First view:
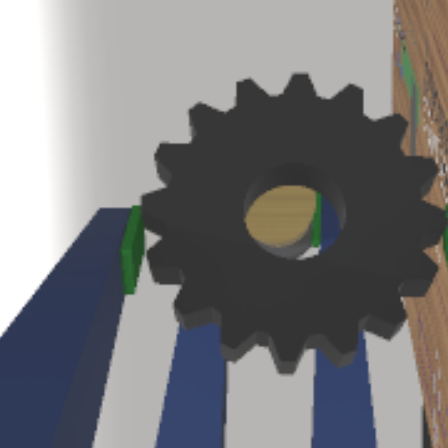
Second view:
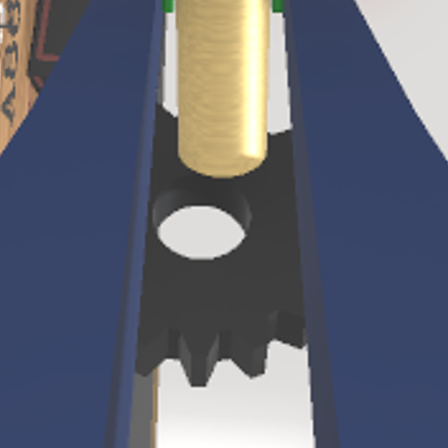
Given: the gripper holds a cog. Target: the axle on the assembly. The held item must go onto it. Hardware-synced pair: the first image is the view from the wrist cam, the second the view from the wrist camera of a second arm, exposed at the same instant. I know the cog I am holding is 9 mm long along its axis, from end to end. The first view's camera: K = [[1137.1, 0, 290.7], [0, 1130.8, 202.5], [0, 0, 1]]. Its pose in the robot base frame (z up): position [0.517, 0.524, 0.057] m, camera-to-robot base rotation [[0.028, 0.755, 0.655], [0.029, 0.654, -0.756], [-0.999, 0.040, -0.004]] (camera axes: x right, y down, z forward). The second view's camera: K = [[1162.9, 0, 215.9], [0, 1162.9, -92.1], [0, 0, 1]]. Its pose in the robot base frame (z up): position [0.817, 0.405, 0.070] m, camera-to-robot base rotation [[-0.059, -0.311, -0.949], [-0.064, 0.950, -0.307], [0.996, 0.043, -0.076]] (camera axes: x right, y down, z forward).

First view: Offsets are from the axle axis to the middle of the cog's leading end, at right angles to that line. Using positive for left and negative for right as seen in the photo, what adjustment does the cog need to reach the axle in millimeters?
+2.9 mm

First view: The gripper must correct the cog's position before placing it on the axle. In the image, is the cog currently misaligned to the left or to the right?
To the right

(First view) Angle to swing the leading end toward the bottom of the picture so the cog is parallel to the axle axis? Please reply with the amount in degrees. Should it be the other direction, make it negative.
-17

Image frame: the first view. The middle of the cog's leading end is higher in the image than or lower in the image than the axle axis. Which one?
Lower

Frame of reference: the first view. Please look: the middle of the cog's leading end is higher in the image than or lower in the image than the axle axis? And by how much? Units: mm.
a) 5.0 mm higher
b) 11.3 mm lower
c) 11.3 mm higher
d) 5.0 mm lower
d

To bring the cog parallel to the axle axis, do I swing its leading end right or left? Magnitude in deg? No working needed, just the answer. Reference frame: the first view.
Right, 2 degrees
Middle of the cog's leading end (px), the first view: [292, 230]
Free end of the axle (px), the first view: [274, 201]
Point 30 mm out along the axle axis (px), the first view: [270, 189]
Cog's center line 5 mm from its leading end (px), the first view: [293, 219]
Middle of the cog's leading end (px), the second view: [201, 214]
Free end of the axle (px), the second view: [222, 148]
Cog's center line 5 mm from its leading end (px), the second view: [200, 232]
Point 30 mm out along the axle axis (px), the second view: [221, 296]
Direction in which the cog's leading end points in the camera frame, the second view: [0.03, -0.73, -0.68]
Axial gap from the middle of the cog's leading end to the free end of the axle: 8.7 mm
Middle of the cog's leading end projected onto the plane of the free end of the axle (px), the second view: [201, 168]
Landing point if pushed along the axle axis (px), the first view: [292, 231]

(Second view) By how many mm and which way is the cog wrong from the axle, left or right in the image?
3.2 mm left

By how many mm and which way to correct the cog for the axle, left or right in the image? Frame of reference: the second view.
3.2 mm right
